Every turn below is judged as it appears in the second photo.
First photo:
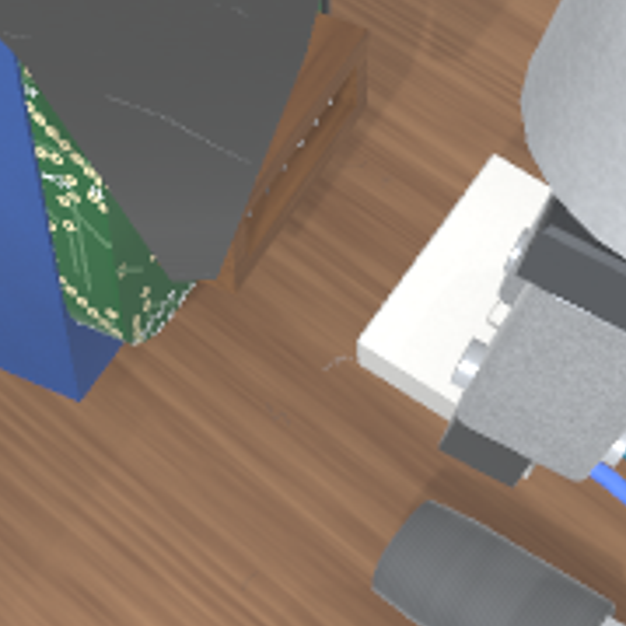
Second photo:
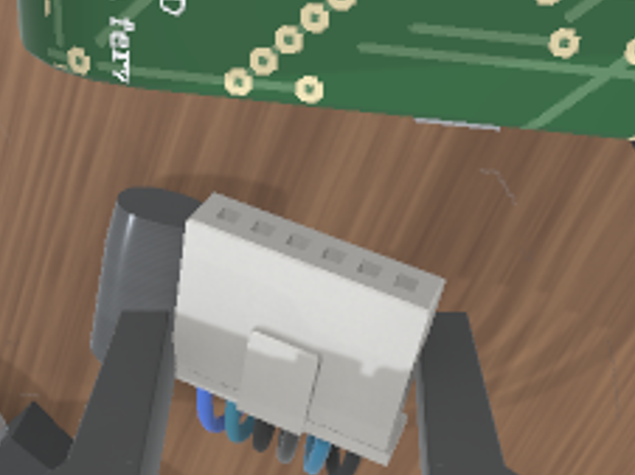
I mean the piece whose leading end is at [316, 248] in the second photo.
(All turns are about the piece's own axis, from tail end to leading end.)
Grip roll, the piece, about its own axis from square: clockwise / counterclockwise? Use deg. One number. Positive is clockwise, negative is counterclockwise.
+20
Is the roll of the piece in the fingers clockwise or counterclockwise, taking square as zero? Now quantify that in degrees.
20 degrees clockwise
